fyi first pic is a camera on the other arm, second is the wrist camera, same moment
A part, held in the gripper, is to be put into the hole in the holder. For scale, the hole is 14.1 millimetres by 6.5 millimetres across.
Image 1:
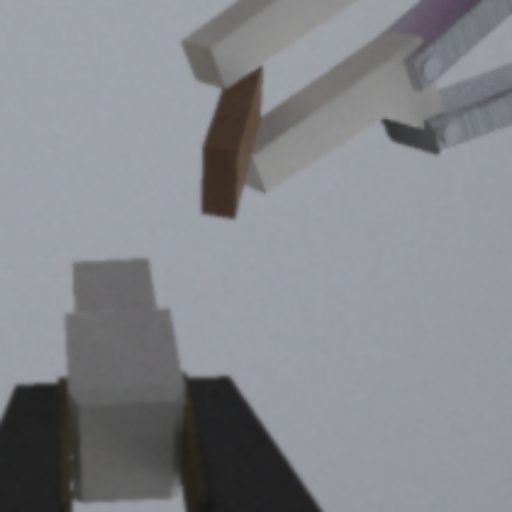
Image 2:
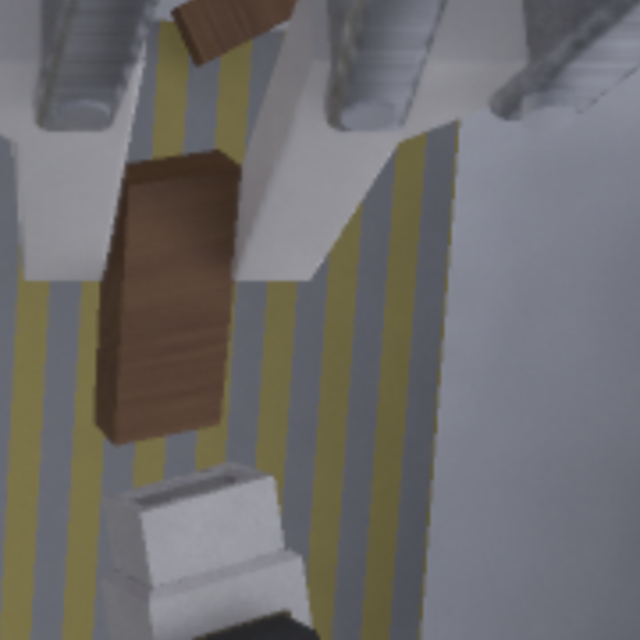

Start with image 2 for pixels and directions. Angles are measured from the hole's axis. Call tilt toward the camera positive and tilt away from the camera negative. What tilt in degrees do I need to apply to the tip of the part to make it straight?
+18.2°
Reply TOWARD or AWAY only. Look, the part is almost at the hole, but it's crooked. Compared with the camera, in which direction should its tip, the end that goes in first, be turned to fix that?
TOWARD
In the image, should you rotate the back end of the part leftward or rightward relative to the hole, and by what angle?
Leftward, 11.3°
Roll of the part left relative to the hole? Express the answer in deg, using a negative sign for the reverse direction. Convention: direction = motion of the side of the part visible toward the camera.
1.2
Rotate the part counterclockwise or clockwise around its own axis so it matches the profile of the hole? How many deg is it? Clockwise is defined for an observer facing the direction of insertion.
Counterclockwise, 1.2°
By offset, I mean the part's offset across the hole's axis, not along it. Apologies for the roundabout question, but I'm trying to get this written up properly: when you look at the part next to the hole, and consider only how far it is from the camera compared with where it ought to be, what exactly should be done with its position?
Move it farther from the camera
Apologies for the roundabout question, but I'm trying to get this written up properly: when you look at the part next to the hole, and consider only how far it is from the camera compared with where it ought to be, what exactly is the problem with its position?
It's too close to the camera
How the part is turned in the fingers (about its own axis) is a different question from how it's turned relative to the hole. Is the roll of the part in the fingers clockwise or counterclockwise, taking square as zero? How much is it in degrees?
Counterclockwise, 20.9°
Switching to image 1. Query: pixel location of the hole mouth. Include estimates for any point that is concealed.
(111, 306)
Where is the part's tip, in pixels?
(219, 183)
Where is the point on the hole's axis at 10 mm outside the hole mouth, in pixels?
(105, 257)
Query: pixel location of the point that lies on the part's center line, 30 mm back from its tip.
(246, 90)
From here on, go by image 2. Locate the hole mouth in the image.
(187, 486)
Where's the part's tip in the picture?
(156, 423)
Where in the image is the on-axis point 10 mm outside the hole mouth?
(175, 410)
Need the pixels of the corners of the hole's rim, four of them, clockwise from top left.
(126, 495), (223, 468), (248, 476), (149, 504)
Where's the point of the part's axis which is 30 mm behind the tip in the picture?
(174, 173)
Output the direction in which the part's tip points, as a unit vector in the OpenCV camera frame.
[0.00, 0.84, 0.54]
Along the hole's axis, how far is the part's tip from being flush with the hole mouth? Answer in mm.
14 mm
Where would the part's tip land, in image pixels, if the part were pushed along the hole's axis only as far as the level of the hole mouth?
(174, 537)
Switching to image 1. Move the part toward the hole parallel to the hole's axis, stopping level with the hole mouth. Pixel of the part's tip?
(237, 244)
